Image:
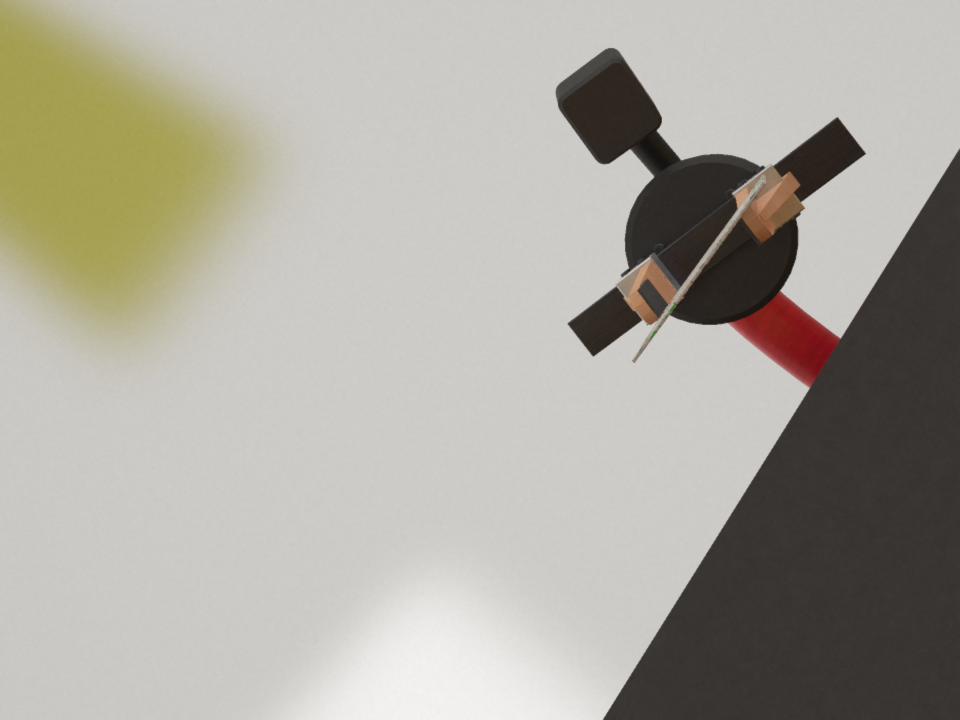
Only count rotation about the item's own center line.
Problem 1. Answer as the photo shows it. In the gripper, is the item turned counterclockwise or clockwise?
counterclockwise
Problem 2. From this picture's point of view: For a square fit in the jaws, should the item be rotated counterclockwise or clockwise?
clockwise
